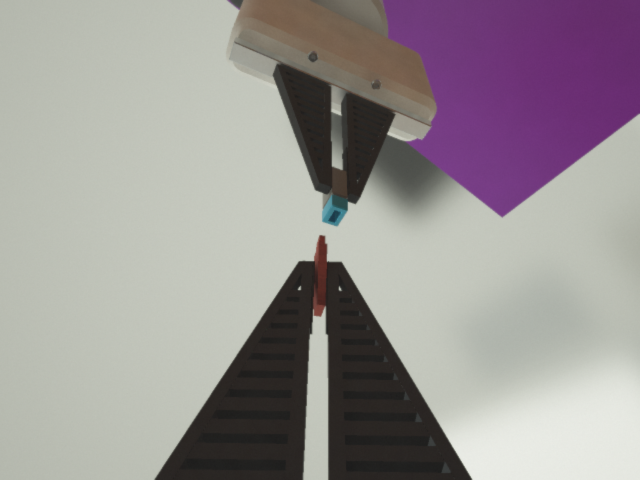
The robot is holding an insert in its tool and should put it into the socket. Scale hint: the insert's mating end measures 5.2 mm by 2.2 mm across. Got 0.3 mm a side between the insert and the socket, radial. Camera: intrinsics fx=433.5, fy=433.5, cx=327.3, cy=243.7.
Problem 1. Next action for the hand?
Turn the insert 11.1° clockwise, as seen from its tail end. Shift the insert 4.9 mm right and 0.7 mm closer to the camera. Then push it straight in.
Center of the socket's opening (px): x=334, y=216
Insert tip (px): x=320, y=240
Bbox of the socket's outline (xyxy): [328, 210, 341, 222]
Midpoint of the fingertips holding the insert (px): x=320, y=266
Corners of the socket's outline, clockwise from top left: x=334, y=210, x=341, y=212, x=334, y=222, x=328, y=220
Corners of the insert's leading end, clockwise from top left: x=319, y=234, x=325, y=235, x=322, y=245, x=316, y=244
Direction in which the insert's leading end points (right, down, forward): [0.00, -0.73, 0.68]
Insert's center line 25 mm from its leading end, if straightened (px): x=319, y=298
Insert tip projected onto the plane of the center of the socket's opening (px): x=321, y=217
